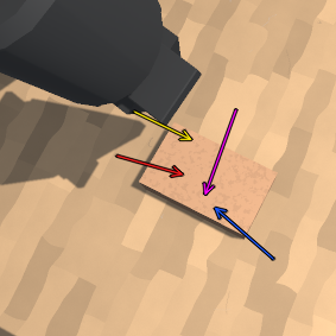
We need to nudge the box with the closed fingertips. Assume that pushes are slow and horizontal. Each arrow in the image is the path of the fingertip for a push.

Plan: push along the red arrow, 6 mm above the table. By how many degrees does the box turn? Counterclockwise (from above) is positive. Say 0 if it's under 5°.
0
